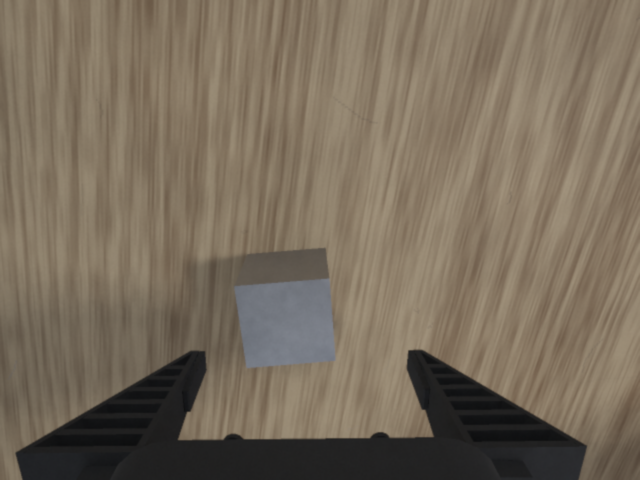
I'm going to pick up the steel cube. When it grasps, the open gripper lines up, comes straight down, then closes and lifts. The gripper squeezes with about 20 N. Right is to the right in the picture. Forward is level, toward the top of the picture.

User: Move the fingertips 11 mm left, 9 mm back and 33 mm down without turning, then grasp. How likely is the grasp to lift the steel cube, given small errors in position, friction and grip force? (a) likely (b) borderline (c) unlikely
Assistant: b
